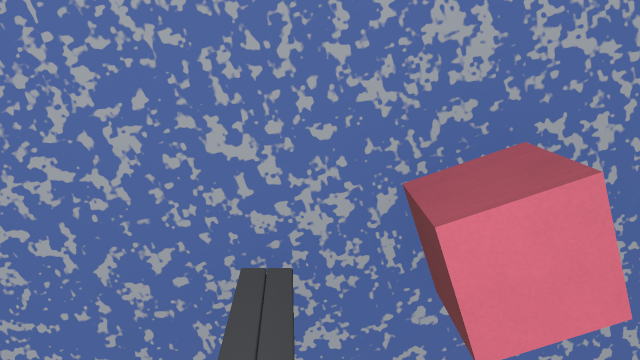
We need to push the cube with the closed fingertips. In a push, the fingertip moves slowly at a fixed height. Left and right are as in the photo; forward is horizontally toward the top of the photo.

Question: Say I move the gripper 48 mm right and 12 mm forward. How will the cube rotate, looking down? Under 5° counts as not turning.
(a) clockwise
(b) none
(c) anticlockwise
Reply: c
